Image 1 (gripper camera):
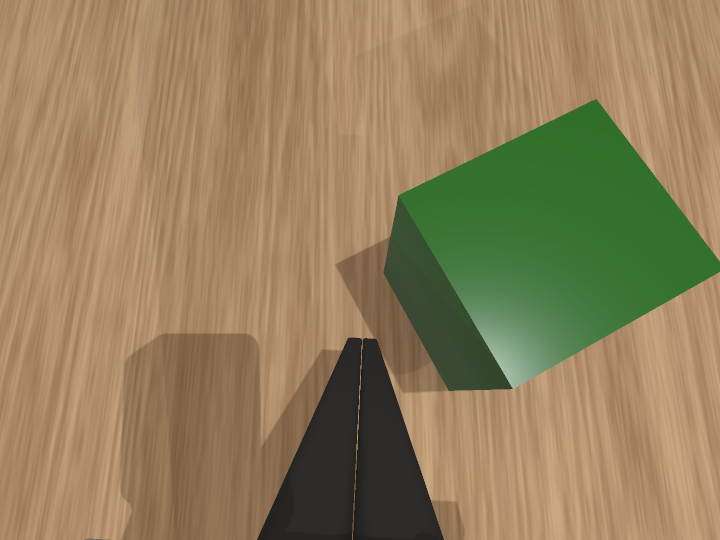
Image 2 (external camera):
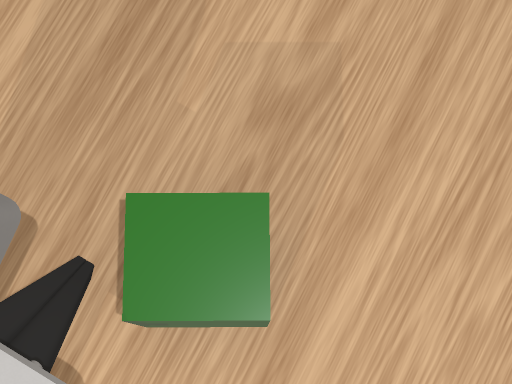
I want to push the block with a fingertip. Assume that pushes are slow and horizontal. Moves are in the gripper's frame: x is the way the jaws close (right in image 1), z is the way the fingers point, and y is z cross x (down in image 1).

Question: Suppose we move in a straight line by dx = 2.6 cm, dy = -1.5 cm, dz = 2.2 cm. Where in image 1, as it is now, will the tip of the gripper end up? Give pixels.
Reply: (451, 266)

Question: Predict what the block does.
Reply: It slides, and turns clockwise by about 15° (seen from above).
